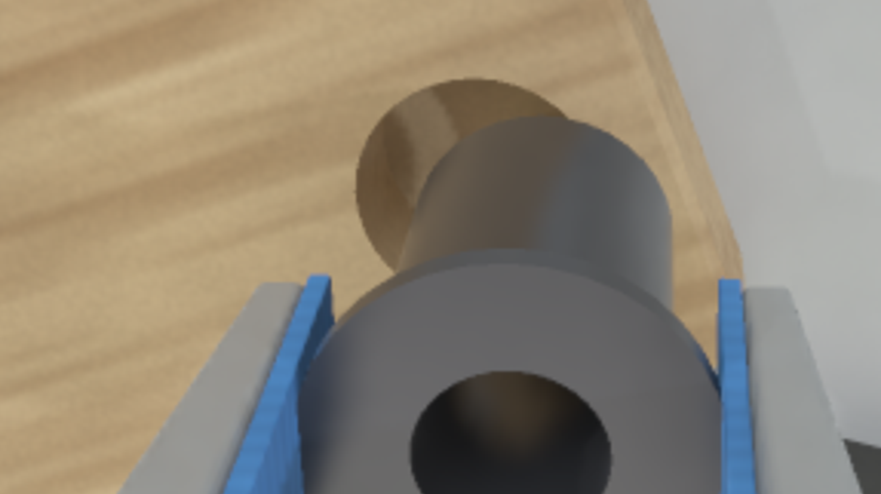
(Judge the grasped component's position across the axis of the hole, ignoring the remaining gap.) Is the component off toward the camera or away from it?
toward

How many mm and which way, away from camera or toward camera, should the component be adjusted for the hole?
2.5 mm away from the camera.

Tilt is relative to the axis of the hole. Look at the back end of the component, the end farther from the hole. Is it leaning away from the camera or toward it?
Away

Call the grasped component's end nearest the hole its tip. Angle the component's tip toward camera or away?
away

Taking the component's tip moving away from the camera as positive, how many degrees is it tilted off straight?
-2°

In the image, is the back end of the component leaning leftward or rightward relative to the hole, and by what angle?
Rightward, 2°

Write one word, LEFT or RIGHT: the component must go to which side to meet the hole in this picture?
LEFT

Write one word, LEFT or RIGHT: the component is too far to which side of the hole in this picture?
RIGHT
